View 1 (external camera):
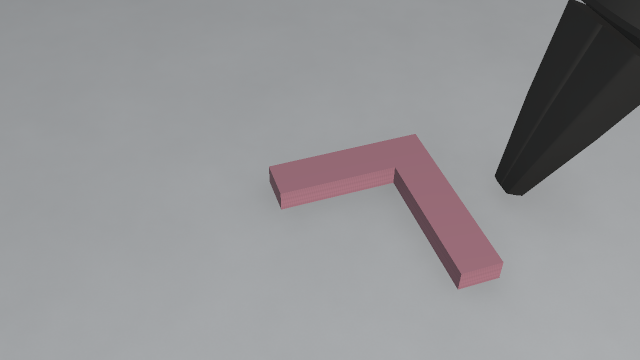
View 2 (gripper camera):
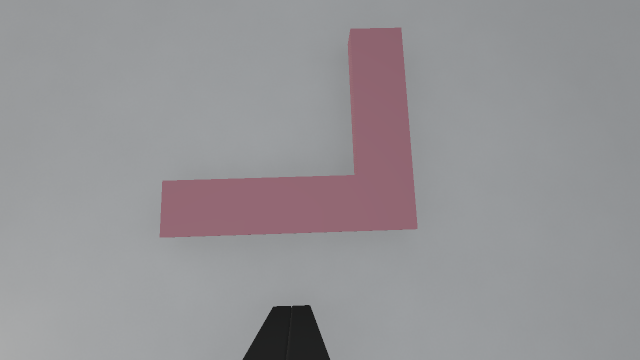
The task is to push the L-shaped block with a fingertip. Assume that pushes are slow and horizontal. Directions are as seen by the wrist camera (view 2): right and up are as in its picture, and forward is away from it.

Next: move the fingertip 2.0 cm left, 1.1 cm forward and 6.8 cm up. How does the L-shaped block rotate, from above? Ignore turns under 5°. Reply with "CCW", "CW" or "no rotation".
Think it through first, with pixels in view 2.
The push goes from [292, 315] to [248, 147].
In view 2, it goes mostly up.
The center of mass is at [325, 164].
The push's line passes left of the center of mass.
Pushing up, left of the center of mass, turns it clockwise.
Answer: CW
